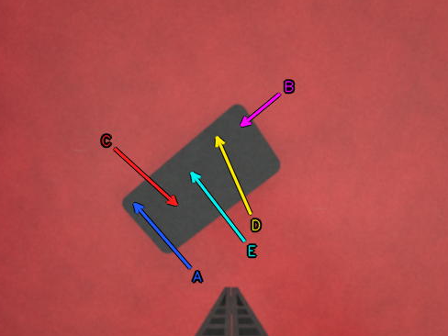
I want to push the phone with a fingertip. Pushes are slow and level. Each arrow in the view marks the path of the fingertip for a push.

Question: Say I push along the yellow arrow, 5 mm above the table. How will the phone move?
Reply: It slides, and turns counterclockwise by about 40° (seen from above).
